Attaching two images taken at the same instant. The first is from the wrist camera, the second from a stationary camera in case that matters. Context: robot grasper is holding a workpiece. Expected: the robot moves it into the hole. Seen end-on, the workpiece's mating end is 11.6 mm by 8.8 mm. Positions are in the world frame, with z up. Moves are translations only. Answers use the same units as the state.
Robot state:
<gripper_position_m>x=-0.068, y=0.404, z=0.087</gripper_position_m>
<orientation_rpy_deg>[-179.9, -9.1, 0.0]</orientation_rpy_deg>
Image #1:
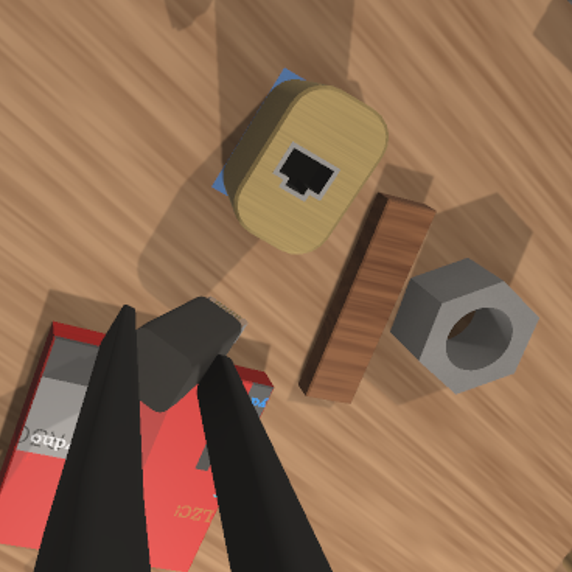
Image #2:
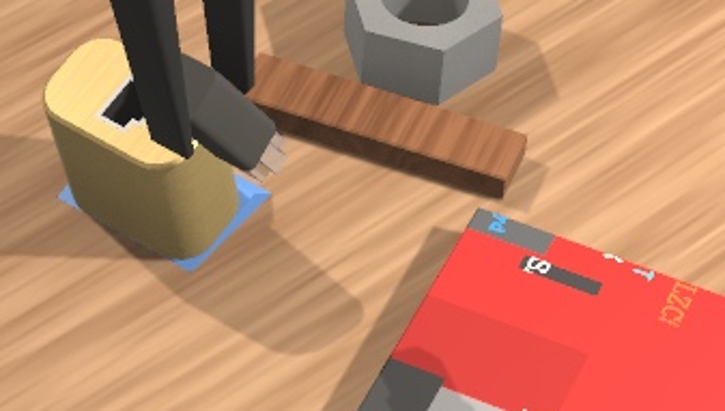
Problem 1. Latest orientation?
[-179.9, -9.1, 0.0]
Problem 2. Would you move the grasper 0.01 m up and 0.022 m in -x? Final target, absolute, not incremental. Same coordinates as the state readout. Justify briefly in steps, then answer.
Now at x=-0.068, y=0.404, z=0.087
Move by x=-0.022, y=0.000, z=0.010
x: -0.068 - 0.022 = -0.090
y: 0.404 + 0.000 = 0.404
z: 0.087 + 0.010 = 0.097
Answer: x=-0.090, y=0.404, z=0.097
